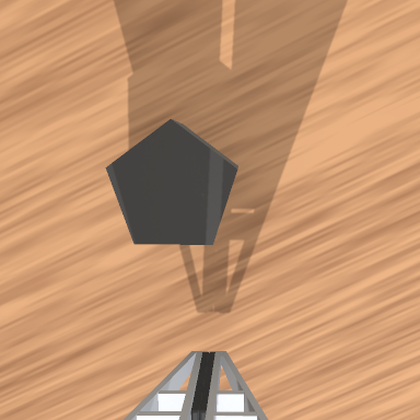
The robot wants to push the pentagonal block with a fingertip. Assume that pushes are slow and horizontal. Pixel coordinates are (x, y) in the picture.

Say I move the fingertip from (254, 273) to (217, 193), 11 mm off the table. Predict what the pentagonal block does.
It slides, and turns counterclockwise by about 10° (seen from above).
